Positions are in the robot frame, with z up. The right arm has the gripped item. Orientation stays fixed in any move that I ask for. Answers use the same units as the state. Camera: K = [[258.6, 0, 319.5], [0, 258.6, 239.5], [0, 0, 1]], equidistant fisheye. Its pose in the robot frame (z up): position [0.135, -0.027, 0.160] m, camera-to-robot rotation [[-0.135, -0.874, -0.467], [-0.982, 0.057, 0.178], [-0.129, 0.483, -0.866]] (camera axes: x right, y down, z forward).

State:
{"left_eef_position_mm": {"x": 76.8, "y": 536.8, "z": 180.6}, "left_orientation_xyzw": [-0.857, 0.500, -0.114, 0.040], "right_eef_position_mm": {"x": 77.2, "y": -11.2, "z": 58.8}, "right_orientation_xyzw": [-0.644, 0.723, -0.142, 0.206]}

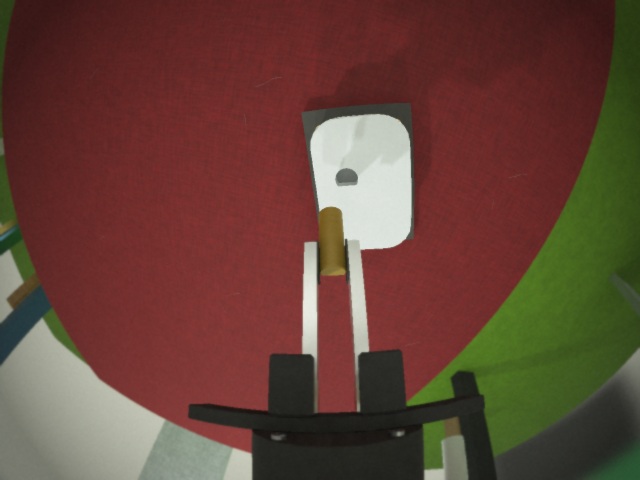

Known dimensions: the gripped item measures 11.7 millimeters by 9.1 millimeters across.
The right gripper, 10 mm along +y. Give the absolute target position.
{"x": 77.2, "y": -1.2, "z": 58.8}
